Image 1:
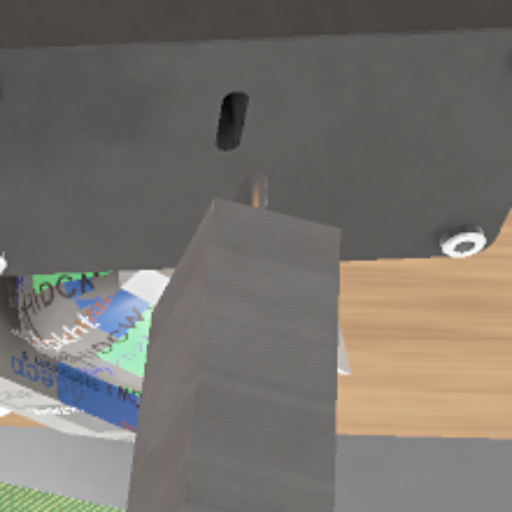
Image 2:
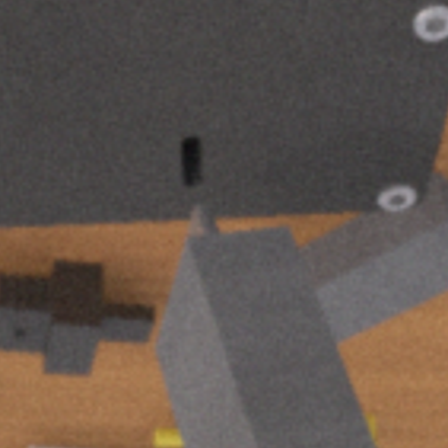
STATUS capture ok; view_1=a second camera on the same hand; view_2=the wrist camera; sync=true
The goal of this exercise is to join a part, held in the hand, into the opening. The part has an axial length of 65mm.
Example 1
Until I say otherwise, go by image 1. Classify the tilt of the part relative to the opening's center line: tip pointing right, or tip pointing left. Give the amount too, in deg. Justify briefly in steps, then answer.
Tip at (245, 195)
30 mm back along its center line: (227, 423)
If it were straight, that would be at (290, 426)
The difference has a component of 61.4 px left
At about 9.67 px/mm, that's 61.4 / 9.67 = 6.3 mm
Its back end leans asin(6.3 / 30) = 12° that way, so its tip points right
So: 12 degrees right
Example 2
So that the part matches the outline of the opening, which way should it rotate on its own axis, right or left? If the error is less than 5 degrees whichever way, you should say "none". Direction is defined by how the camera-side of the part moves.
left
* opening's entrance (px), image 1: (231, 122)
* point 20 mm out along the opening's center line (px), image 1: (257, 255)
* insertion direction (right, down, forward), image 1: [-0.03, -0.78, 0.63]
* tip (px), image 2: (196, 225)
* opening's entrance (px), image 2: (192, 162)
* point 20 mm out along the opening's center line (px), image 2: (199, 276)
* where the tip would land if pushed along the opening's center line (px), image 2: (192, 162)
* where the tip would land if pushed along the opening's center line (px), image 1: (231, 121)
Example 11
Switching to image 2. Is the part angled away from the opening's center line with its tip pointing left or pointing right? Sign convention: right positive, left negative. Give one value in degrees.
-12
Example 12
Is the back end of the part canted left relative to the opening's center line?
no
